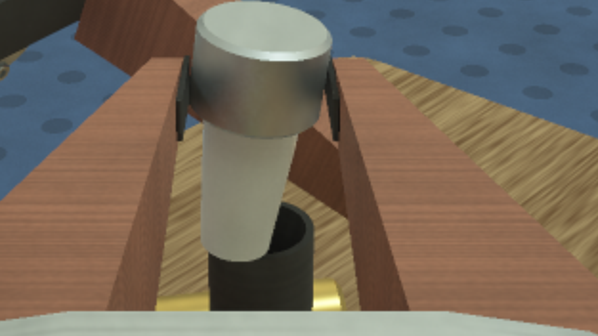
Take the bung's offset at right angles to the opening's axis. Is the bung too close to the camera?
Yes.
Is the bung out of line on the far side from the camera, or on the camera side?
On the camera side, 7.2 mm.
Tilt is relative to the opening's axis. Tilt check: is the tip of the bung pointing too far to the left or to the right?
left
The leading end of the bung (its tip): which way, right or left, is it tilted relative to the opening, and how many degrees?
Left, 7.5°
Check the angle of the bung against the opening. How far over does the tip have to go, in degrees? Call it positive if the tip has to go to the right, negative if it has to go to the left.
+7.5°
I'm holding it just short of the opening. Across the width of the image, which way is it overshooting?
To the left.
